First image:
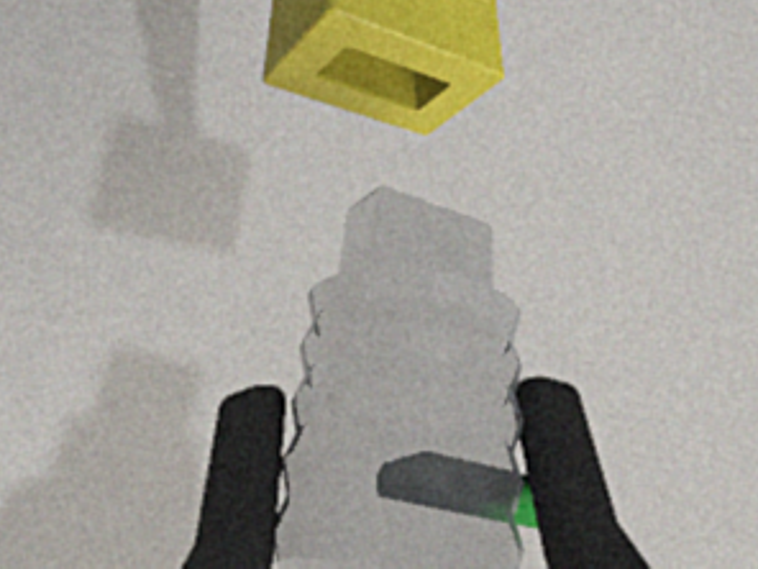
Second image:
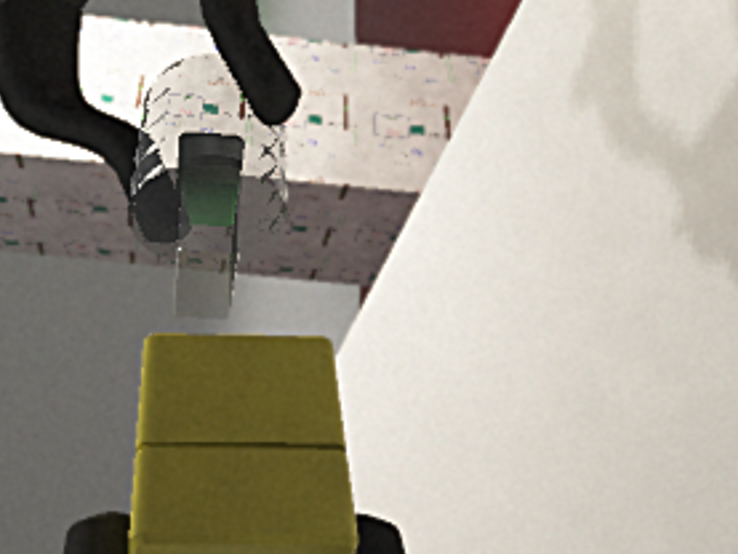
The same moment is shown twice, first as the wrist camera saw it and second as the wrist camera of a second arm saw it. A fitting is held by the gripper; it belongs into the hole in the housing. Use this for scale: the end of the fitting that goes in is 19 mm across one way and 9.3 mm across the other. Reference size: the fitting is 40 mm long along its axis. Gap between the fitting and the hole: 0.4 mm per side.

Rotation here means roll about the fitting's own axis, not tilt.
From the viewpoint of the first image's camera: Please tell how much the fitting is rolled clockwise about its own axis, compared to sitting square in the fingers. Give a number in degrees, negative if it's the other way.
29
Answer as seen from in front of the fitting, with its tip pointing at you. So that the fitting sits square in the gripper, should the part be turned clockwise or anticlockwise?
Clockwise
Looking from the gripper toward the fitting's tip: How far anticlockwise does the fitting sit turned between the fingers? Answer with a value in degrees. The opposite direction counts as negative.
-29
